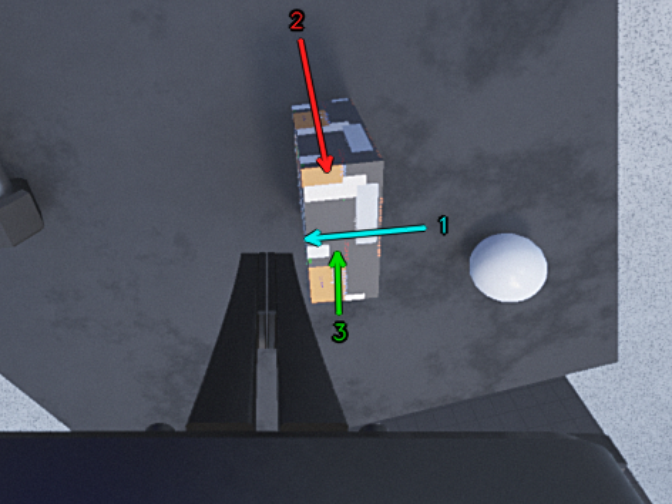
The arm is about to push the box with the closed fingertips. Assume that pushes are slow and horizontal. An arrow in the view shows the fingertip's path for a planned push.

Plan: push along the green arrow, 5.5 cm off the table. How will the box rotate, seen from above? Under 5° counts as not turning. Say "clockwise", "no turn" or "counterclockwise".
no turn
